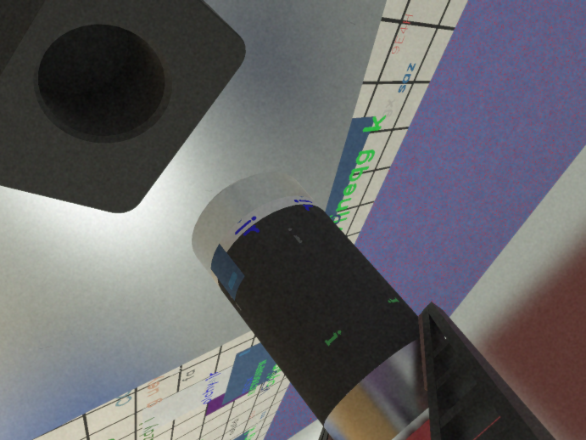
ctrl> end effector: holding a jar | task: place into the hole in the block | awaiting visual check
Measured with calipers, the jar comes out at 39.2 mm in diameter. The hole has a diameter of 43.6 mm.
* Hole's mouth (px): (109, 88)
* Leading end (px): (247, 218)
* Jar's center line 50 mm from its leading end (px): (343, 334)
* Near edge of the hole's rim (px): (65, 38)
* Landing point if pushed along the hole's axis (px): (117, 67)

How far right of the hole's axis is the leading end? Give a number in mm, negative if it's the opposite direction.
6.9

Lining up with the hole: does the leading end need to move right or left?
Left

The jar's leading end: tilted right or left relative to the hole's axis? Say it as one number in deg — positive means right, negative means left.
1

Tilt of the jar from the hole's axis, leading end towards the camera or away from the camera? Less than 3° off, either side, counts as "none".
none

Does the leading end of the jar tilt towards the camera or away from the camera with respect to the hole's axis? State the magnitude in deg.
0°

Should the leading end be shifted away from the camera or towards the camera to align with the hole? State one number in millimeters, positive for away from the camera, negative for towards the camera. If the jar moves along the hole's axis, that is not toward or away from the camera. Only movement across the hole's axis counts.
4.5
